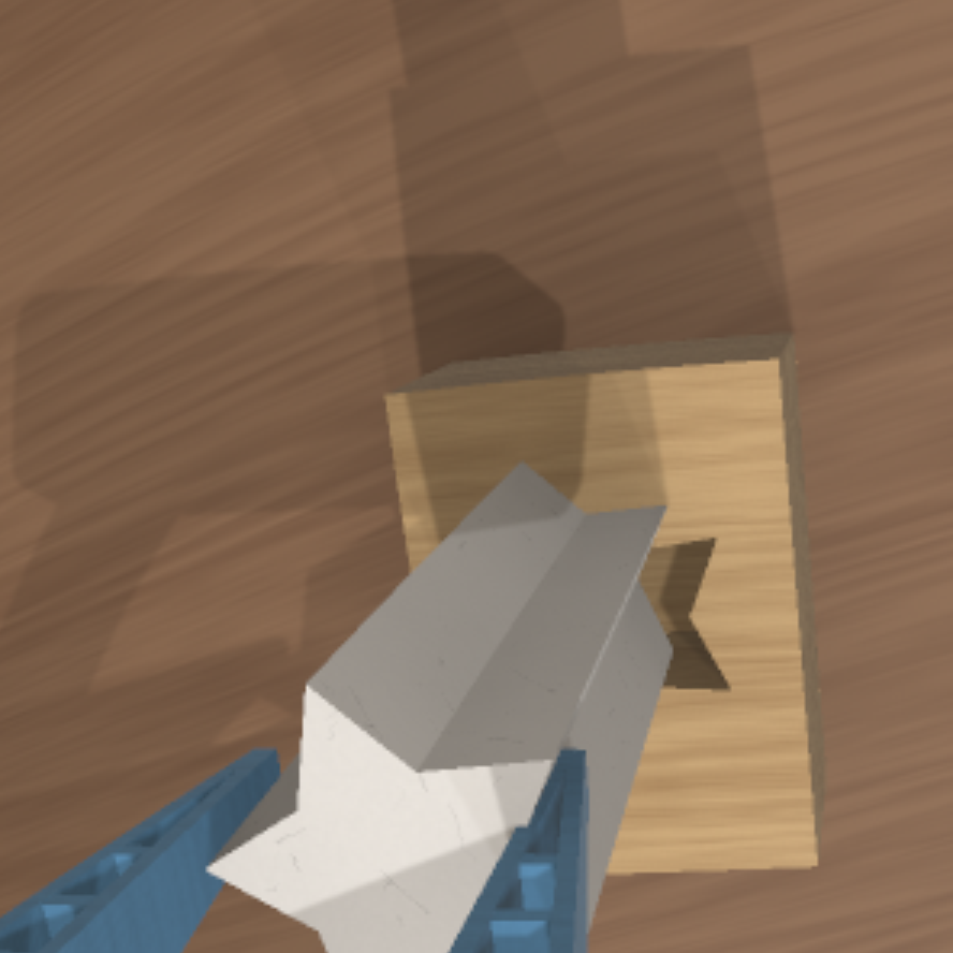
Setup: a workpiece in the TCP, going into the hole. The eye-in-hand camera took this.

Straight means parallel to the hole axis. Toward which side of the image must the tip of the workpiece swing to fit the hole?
Right
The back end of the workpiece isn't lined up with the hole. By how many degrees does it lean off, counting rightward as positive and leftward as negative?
+2°
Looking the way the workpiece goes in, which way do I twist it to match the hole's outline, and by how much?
Counterclockwise, 4°
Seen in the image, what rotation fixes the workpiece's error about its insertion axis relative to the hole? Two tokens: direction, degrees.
anticlockwise 4
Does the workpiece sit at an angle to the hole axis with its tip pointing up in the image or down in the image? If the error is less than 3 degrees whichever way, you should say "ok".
ok
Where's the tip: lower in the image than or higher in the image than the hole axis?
Higher
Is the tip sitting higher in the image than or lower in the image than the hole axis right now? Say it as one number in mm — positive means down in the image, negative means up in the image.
-7
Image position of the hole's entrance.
(616, 621)
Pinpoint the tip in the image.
(568, 579)
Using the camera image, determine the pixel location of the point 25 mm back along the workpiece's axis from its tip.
(538, 629)
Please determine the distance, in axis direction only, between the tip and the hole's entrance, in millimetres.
1
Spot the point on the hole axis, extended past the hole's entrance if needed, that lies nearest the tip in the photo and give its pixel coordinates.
(615, 623)
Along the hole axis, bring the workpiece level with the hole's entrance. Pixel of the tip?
(569, 578)
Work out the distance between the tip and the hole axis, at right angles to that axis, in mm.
10
